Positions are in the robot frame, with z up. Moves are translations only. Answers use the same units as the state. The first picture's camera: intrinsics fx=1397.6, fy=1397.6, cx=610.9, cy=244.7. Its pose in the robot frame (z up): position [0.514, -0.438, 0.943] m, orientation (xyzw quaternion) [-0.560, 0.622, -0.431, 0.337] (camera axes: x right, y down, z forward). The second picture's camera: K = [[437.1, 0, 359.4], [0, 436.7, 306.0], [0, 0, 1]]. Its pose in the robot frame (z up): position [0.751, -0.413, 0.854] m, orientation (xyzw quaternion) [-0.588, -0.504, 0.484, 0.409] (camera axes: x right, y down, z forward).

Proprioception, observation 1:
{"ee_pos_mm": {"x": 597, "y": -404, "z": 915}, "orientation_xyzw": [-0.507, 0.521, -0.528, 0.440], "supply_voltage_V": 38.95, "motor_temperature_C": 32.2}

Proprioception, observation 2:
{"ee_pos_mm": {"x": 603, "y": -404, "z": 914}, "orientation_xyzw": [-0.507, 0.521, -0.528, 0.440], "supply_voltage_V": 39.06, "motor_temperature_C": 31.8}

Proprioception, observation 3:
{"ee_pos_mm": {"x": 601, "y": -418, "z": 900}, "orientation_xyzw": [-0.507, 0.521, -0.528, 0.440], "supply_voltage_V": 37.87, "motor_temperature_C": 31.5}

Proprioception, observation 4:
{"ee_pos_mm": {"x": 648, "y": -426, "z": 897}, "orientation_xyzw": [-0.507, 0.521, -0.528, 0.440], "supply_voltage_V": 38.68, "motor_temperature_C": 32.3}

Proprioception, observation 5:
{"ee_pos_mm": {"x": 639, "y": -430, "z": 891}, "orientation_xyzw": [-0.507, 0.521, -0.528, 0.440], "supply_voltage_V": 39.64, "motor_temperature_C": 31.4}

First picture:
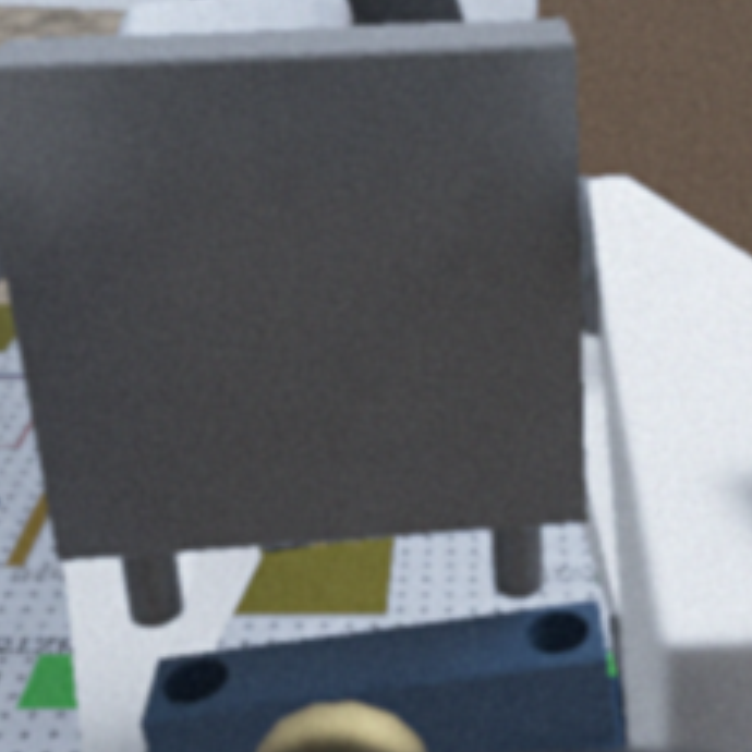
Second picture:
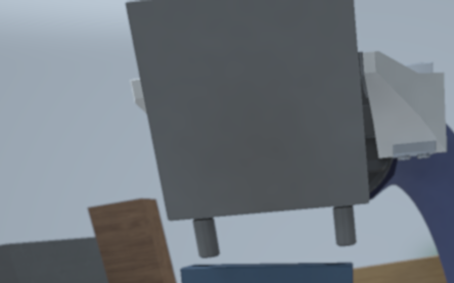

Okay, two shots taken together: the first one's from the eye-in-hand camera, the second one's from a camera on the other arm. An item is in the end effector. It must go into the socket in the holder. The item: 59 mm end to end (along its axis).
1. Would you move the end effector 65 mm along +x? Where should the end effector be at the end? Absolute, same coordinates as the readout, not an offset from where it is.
{"x": 704, "y": -430, "z": 891}
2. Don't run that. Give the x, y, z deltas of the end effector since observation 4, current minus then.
{"x": -9, "y": -4, "z": -6}
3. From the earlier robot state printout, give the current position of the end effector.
{"x": 639, "y": -430, "z": 891}
